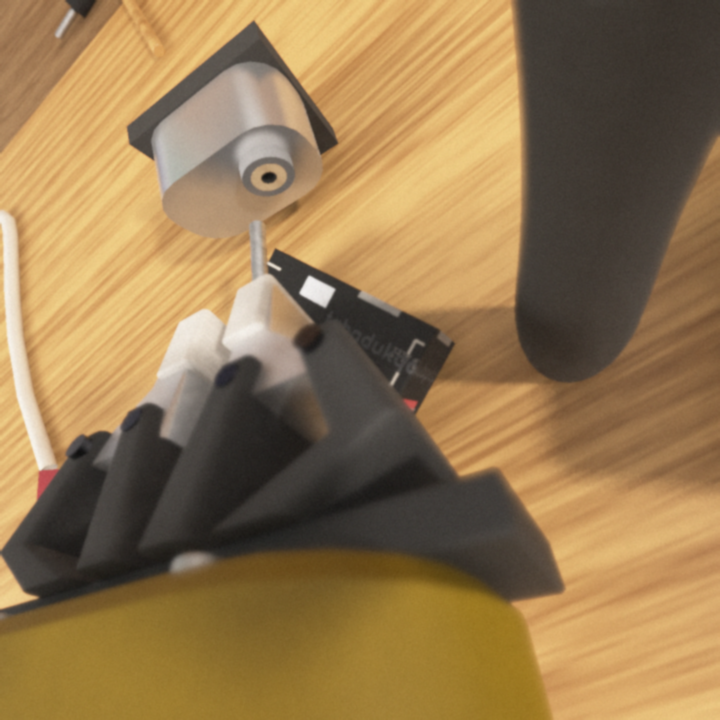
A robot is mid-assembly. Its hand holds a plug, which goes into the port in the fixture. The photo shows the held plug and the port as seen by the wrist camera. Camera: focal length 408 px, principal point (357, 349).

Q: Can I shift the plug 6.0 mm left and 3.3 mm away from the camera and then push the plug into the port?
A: No. That move goes the wrong way. Tilt the plug's back end 10° right, pivoting on its leading end. Move the plug 6.0 mm right and 3.3 mm away from the camera. Then guide it straight in.

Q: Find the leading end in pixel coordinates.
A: (257, 223)

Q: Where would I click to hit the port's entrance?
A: (269, 177)

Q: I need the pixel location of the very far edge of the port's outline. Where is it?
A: (270, 183)

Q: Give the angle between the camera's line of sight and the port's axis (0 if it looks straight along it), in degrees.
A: 48

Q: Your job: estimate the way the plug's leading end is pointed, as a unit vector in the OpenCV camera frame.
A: [-0.11, -0.95, 0.29]

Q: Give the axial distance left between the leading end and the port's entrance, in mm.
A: 16.4

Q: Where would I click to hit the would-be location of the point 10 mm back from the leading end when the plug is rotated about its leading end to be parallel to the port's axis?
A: (265, 256)

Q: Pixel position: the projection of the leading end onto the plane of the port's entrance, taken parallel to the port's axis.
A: (244, 173)

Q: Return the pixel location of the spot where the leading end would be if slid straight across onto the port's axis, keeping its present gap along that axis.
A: (282, 226)
